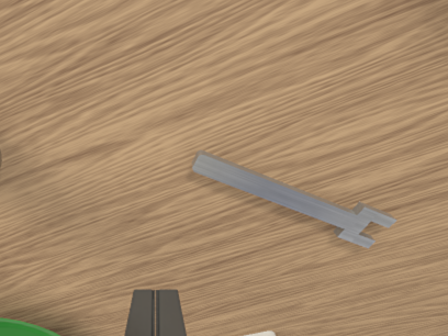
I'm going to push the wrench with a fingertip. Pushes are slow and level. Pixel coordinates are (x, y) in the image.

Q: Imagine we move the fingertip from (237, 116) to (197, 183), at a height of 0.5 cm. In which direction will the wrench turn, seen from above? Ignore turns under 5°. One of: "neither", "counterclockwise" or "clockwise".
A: counterclockwise
